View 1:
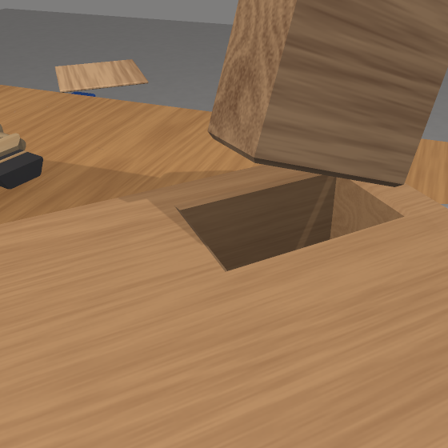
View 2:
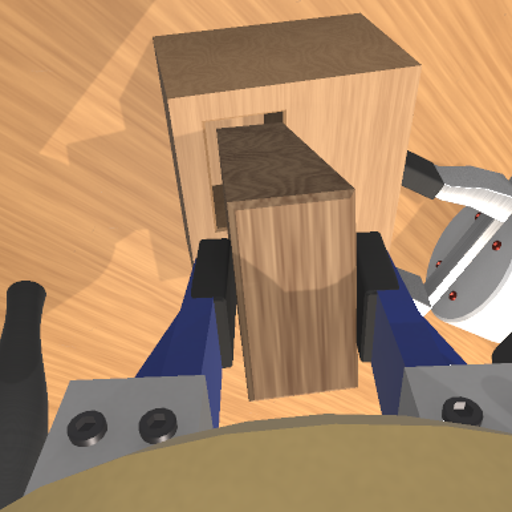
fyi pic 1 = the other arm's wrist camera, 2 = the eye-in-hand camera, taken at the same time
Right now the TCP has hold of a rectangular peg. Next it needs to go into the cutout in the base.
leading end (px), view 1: [305, 163]
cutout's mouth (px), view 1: [291, 209]
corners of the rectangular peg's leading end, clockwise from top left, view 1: [213, 138], [342, 163], [394, 187], [254, 163]
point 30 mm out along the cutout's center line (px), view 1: [298, 78]
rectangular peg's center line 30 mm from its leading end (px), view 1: [349, 20]
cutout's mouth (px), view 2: [248, 175]
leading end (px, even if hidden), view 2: [254, 184]
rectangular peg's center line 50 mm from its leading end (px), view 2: [271, 230]
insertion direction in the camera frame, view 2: [-0.24, -0.65, 0.72]
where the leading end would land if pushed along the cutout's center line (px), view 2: [247, 167]
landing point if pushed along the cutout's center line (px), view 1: [302, 206]
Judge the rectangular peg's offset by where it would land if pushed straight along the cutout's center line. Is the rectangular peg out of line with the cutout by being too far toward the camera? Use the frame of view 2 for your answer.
Yes
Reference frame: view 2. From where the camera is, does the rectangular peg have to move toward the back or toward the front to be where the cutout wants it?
back
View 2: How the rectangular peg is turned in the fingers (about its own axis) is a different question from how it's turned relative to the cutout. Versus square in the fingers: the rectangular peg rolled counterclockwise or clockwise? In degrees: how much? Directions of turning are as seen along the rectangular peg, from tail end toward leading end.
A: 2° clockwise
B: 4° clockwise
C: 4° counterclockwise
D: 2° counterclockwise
D
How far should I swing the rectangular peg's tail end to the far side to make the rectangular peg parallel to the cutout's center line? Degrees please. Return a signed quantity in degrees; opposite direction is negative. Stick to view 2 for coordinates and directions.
22
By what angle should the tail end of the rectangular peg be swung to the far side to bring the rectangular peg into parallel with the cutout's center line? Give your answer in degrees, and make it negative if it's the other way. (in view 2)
22
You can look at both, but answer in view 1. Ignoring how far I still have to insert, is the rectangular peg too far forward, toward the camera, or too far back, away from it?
It's too far back.
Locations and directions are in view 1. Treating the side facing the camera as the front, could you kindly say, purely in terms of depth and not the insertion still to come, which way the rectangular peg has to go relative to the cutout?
Toward the front
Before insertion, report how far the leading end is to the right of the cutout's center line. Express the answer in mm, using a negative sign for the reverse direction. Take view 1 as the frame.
2.6
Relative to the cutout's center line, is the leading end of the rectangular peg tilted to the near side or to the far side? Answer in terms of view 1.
near side
